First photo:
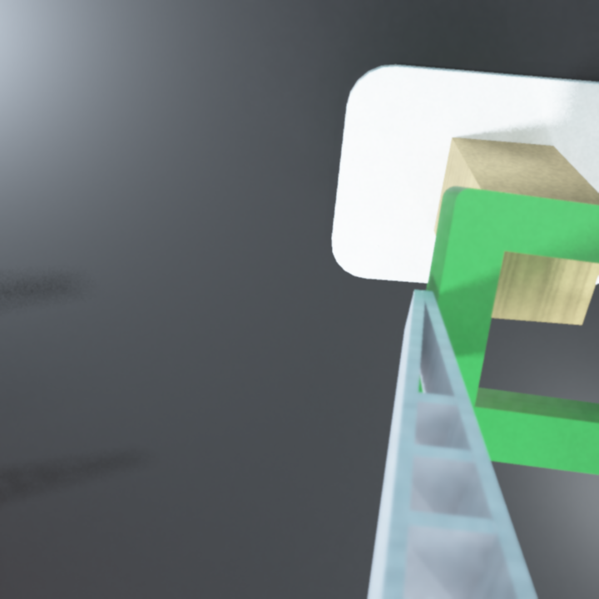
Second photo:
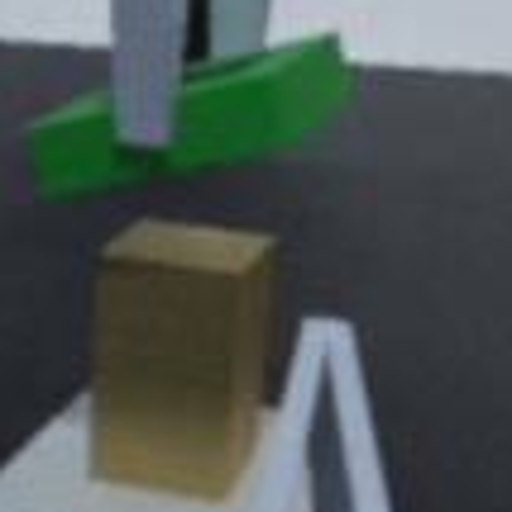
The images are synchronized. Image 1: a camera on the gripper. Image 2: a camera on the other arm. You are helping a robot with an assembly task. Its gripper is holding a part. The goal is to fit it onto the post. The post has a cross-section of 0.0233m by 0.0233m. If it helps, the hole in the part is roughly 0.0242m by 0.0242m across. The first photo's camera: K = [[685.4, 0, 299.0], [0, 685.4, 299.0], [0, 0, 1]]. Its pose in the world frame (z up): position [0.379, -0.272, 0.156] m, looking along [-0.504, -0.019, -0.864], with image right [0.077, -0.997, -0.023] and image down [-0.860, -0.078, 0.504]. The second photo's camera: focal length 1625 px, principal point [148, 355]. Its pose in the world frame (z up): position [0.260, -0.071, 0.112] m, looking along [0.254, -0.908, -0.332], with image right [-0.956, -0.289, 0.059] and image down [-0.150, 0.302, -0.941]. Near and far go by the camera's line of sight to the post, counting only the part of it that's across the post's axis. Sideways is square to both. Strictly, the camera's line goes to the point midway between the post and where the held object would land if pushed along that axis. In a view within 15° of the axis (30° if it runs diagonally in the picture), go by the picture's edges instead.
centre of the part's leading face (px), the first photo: [544, 324]
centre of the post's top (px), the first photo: [537, 267]
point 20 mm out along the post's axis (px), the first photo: [572, 324]
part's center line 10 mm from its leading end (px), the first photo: [567, 340]
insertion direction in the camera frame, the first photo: [0.02, -0.50, 0.86]
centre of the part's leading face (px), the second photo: [202, 144]
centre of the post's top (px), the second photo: [189, 245]
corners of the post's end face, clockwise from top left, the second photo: [98, 253], [141, 219], [275, 237], [242, 273]
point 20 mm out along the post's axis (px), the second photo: [198, 124]
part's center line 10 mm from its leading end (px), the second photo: [186, 82]
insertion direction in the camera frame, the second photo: [-0.06, 0.94, 0.33]
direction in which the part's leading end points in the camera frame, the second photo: [0.26, 0.93, 0.25]
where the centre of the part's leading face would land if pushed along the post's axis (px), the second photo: [195, 251]
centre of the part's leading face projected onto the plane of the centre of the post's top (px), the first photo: [517, 274]

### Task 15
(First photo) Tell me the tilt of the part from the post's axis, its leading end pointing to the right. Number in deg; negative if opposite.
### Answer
-10.8

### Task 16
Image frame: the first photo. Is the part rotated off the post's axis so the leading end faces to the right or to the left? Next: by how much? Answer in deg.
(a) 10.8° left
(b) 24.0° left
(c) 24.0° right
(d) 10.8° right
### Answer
a

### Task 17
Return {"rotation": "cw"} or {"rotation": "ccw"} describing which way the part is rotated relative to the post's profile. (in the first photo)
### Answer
{"rotation": "cw"}

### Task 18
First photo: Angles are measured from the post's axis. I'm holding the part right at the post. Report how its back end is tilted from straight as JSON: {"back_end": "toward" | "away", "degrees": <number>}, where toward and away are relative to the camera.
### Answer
{"back_end": "toward", "degrees": 15.8}

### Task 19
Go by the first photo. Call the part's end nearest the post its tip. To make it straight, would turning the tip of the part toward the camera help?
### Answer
Yes
